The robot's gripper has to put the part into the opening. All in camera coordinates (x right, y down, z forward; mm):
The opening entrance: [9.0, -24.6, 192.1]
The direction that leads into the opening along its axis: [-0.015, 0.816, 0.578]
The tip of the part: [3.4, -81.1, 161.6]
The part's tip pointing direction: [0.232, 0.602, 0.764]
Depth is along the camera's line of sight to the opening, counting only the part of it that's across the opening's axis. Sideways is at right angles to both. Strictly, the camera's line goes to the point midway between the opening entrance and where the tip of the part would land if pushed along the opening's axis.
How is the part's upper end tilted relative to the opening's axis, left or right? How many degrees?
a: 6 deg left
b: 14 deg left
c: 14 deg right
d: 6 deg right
b

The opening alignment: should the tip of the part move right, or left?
Right

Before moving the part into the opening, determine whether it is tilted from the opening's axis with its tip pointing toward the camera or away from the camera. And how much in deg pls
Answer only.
Away, 17 deg

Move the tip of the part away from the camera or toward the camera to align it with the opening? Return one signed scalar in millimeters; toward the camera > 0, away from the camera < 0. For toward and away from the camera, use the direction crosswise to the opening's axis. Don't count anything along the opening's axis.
7.4
